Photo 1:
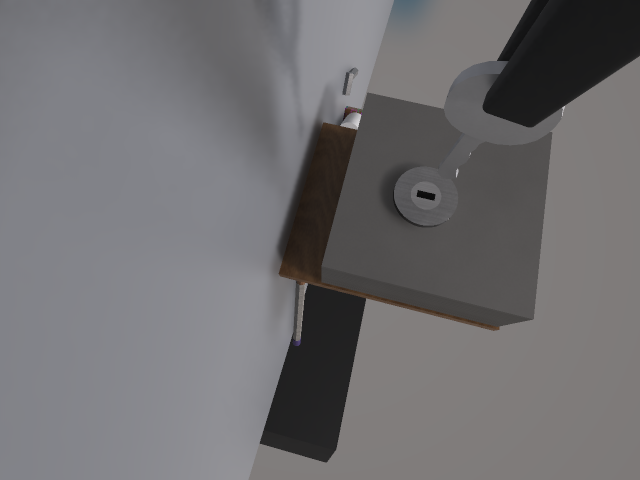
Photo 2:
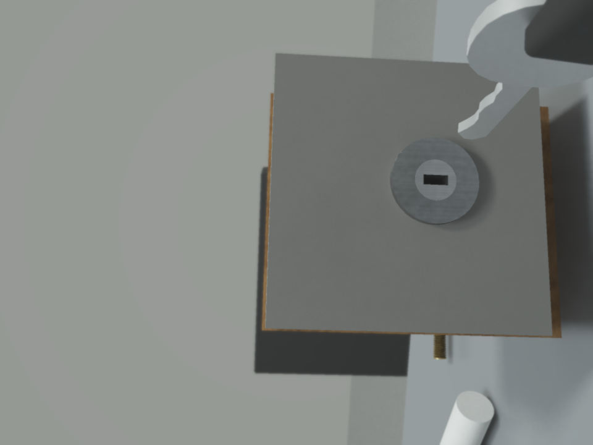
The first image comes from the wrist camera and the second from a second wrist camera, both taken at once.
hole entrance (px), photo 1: (426, 195)
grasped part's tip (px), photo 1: (444, 174)
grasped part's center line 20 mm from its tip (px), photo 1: (465, 150)
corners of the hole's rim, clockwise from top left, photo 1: (417, 190), (435, 194), (434, 200), (416, 196)
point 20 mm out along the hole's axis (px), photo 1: (438, 175)
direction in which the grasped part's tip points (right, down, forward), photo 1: [-0.02, 0.23, 0.97]
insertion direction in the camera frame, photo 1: [0.00, 0.29, 0.96]
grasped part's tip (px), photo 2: (468, 134)
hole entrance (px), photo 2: (435, 179)
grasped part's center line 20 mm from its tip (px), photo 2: (496, 100)
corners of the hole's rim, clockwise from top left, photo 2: (423, 174), (447, 175), (448, 185), (423, 184)
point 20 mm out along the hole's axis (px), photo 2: (457, 161)
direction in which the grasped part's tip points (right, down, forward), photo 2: [-0.02, 0.23, 0.97]
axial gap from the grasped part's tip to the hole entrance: 30 mm
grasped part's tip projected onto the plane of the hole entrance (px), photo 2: (434, 165)
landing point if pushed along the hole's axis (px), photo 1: (425, 205)
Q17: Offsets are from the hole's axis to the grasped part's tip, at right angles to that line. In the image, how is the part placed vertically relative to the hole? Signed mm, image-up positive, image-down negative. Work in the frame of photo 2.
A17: +5 mm
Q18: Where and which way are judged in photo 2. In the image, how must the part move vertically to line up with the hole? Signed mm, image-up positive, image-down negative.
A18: -5 mm
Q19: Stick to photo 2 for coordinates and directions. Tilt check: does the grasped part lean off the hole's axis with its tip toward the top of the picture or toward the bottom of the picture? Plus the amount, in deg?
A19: down, 3 deg
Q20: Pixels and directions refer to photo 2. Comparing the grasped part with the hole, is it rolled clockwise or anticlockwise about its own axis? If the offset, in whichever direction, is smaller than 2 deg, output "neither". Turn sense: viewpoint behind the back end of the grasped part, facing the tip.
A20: clockwise
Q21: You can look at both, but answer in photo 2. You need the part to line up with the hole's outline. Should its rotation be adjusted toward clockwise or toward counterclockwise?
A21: It should be adjusted toward counterclockwise.
